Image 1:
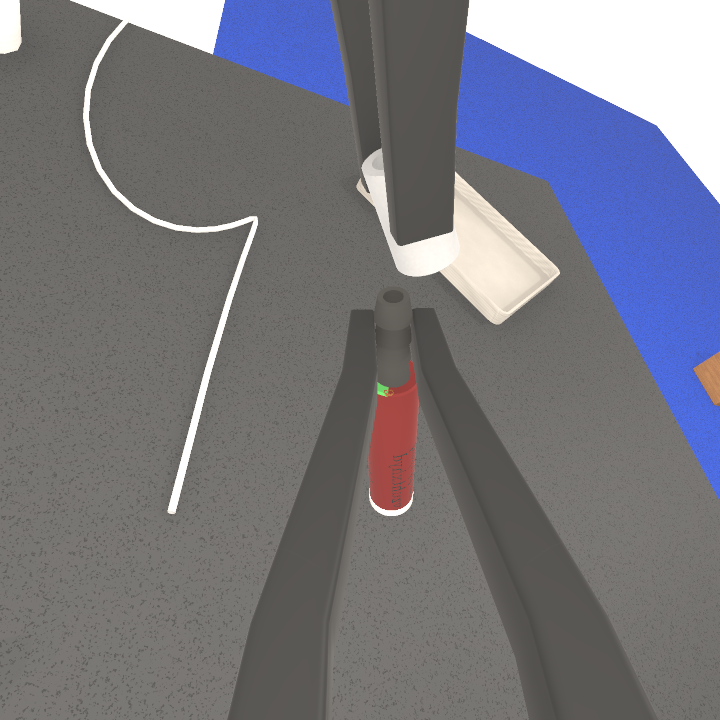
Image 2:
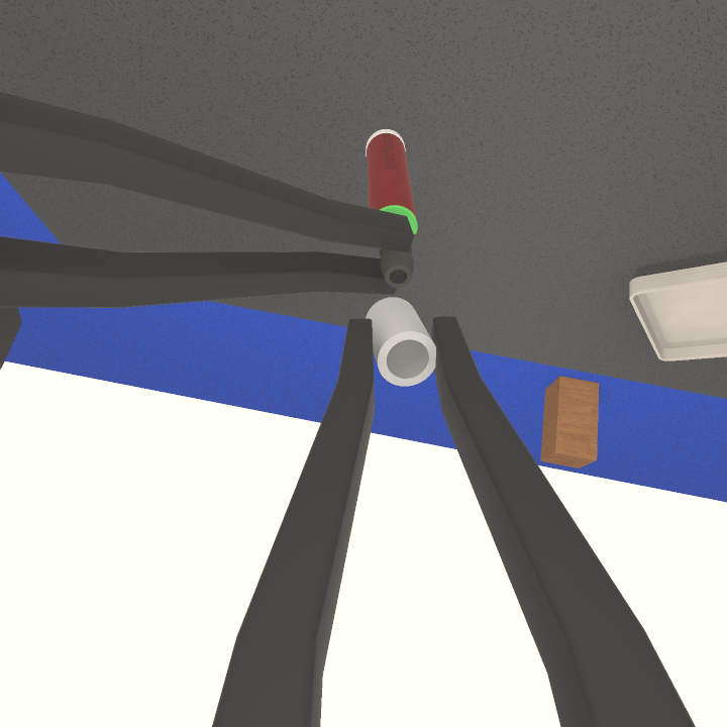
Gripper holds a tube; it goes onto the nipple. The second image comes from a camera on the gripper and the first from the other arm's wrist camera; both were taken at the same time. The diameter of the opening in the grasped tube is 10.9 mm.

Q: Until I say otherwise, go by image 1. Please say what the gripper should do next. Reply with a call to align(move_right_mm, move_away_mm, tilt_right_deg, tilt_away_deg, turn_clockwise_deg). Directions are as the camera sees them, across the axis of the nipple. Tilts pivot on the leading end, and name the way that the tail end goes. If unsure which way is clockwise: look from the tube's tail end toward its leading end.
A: align(-7.9, -0.1, 17, -1, 0)
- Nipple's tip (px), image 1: (393, 296)
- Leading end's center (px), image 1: (427, 256)
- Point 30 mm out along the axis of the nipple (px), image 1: (394, 185)
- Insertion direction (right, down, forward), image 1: [0.04, 0.69, 0.72]
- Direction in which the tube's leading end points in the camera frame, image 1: [0.33, 0.68, 0.65]
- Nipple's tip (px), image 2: (398, 276)
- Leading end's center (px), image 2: (390, 321)
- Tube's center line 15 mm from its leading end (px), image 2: (400, 342)
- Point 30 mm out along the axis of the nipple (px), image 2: (405, 341)
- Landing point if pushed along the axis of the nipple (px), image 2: (389, 297)
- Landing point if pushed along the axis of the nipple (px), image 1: (424, 297)
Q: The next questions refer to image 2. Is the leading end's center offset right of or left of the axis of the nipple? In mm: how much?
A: 3 mm left
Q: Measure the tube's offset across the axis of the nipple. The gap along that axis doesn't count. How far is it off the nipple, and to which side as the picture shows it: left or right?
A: 3 mm to the left
